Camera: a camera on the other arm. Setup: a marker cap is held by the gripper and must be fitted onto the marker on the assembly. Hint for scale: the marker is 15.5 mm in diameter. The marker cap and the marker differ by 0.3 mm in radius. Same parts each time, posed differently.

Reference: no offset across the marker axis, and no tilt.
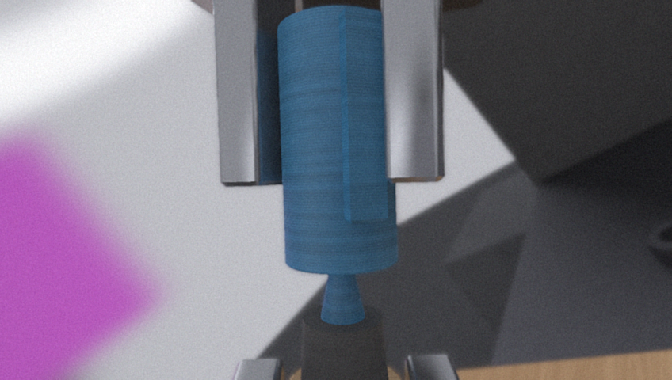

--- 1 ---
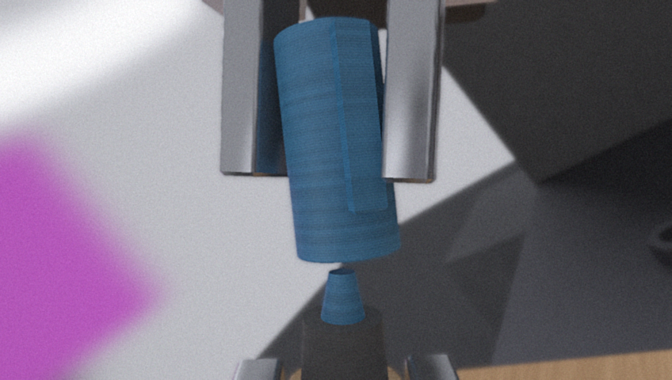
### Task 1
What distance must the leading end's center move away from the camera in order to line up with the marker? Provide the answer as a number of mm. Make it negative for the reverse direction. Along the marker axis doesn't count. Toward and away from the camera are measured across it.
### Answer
-5.0
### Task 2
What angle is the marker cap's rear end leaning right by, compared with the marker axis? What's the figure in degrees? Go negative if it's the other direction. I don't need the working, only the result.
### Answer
-4
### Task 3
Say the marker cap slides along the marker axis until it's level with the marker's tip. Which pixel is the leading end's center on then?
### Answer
[348, 264]
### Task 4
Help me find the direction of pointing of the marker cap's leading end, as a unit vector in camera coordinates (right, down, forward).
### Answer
[0.11, 0.99, 0.03]

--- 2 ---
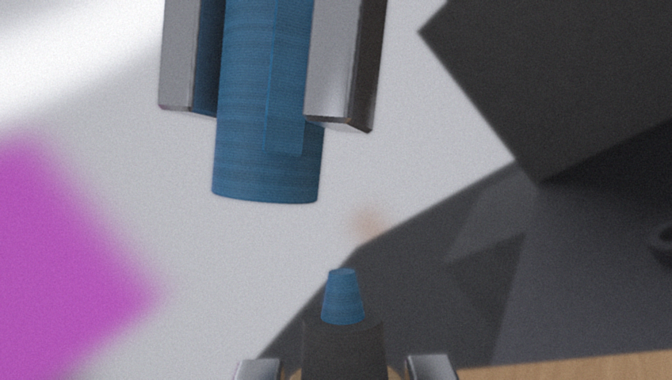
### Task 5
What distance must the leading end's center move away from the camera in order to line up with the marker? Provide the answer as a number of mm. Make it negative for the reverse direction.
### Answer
-5.8
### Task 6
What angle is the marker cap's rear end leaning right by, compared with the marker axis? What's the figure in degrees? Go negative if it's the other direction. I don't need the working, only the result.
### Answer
8
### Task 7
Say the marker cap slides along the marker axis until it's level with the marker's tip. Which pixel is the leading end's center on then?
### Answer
[268, 267]
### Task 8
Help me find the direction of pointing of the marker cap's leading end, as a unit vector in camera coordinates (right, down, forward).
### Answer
[-0.11, 0.99, 0.08]
